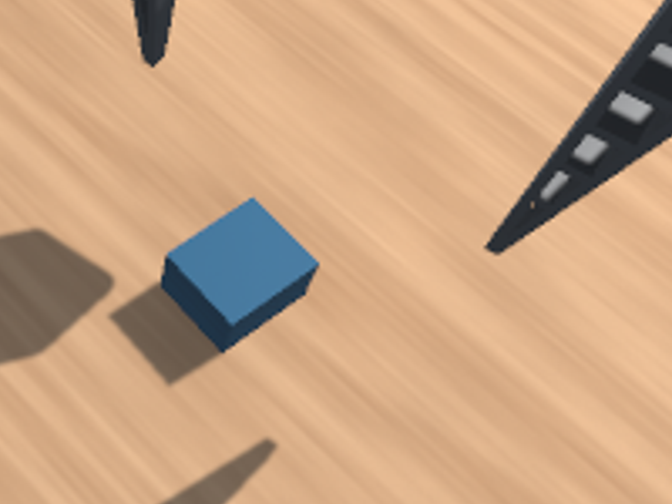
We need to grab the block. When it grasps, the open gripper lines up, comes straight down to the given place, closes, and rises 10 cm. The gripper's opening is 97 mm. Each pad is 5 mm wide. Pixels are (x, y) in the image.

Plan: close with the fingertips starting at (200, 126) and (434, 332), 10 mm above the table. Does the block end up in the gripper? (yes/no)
no
